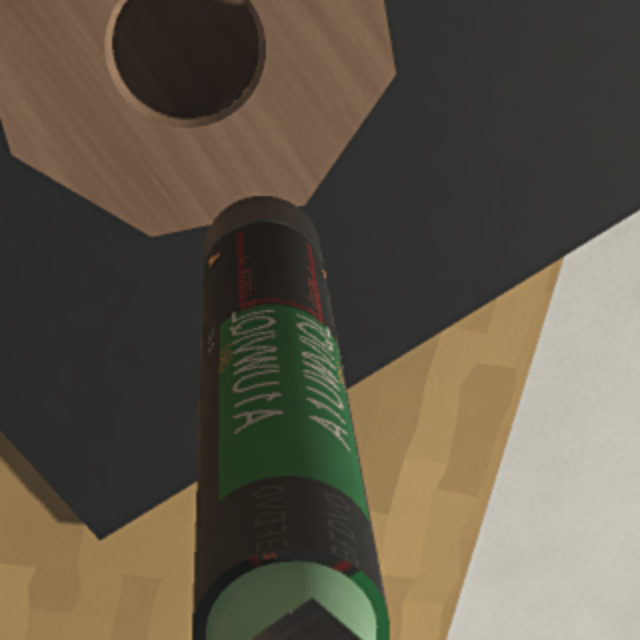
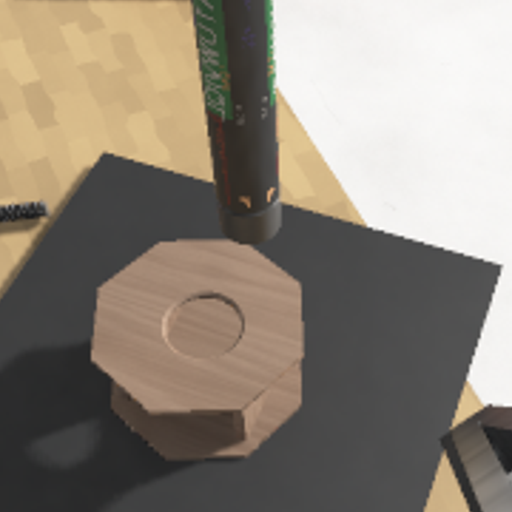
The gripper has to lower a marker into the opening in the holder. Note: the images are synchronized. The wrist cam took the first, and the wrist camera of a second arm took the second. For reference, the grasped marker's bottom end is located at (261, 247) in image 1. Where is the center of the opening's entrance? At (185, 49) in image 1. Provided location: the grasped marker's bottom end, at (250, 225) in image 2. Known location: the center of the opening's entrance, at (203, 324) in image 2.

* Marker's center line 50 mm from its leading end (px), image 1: (278, 461)
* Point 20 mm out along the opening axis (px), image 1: (182, 88)
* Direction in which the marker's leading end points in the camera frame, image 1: [-0.05, -0.43, 0.90]
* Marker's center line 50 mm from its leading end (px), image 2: (232, 2)
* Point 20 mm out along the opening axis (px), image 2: (195, 276)
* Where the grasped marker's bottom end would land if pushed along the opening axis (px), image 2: (257, 339)
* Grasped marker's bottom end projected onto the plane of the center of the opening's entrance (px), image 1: (252, 135)

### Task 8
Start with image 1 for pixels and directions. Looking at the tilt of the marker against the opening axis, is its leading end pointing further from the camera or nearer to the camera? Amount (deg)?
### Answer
Further, 1°

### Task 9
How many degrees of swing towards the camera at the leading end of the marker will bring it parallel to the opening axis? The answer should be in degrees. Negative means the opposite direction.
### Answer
1

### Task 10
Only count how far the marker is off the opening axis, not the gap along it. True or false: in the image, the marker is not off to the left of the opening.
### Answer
True

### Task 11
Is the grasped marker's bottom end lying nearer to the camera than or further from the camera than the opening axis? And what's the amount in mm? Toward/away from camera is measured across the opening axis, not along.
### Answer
Further, 12.1 mm

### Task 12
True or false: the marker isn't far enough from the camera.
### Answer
False

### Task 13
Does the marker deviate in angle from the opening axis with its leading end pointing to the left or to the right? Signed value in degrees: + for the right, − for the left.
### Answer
0

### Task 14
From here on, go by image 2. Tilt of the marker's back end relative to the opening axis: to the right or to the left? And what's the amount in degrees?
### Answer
Left, 1°
